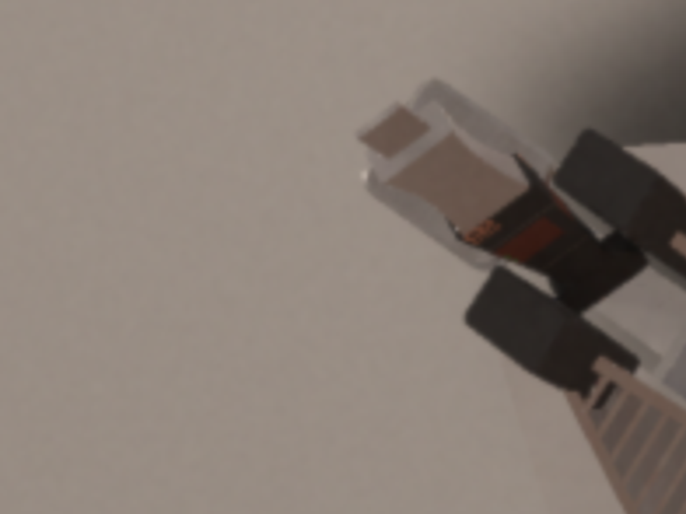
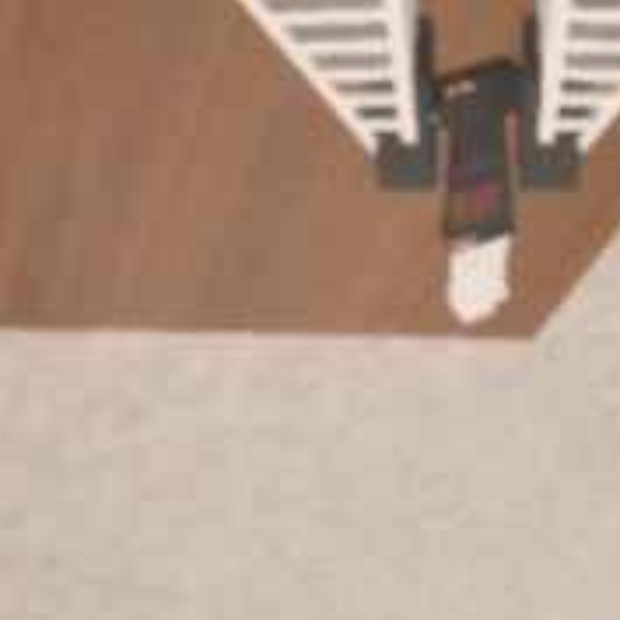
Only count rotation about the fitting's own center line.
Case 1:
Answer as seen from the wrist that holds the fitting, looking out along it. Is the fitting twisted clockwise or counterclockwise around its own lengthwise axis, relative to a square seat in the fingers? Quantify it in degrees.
23 degrees counterclockwise

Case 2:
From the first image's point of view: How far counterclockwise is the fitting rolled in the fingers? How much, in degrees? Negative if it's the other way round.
-23

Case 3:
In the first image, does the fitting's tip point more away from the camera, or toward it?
toward

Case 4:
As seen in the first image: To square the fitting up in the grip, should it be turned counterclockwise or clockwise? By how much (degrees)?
23 degrees counterclockwise
